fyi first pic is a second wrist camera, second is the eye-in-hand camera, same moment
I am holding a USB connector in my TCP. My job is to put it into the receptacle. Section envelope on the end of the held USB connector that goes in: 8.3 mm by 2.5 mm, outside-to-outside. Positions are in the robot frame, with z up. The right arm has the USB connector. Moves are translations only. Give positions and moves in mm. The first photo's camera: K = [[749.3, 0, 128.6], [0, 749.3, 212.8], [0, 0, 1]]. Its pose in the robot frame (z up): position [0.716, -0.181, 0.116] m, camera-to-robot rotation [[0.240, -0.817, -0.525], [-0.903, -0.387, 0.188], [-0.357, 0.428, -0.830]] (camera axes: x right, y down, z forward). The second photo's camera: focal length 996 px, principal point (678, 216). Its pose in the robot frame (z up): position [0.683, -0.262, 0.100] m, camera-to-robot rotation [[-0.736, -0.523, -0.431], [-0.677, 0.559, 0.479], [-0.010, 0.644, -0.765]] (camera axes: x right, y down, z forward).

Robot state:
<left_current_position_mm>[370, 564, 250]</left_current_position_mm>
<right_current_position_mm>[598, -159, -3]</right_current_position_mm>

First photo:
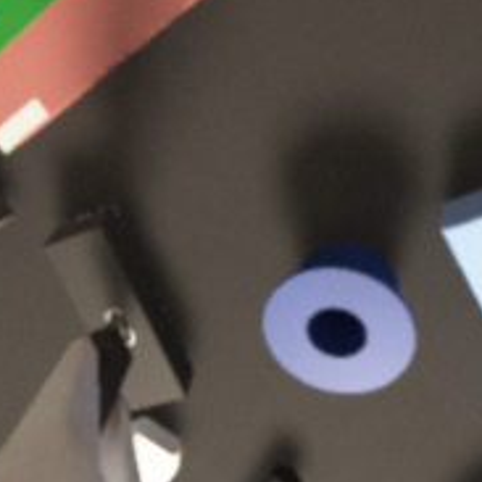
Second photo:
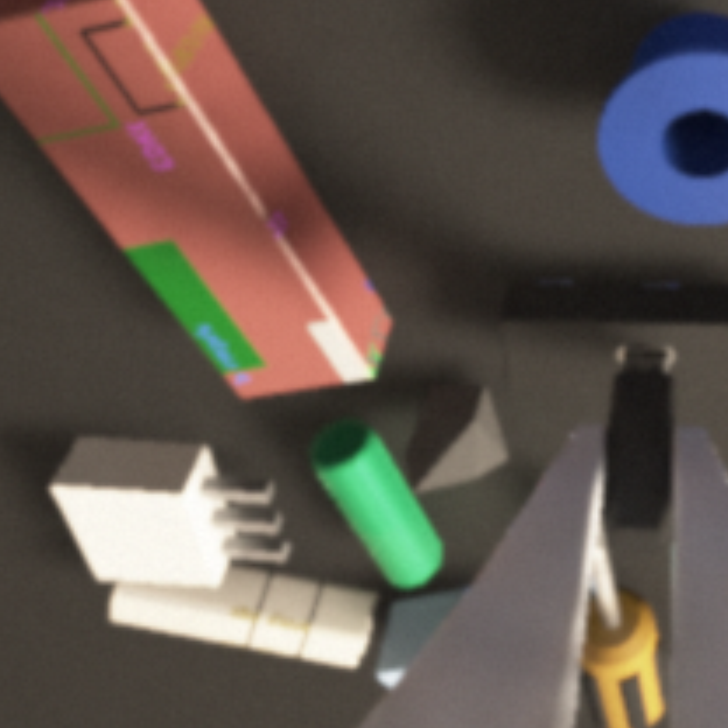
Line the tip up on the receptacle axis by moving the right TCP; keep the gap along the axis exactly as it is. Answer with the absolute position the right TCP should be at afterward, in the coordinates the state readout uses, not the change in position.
[598, -159, -3]
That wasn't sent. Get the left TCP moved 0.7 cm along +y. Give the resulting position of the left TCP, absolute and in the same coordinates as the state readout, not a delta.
[370, 571, 250]
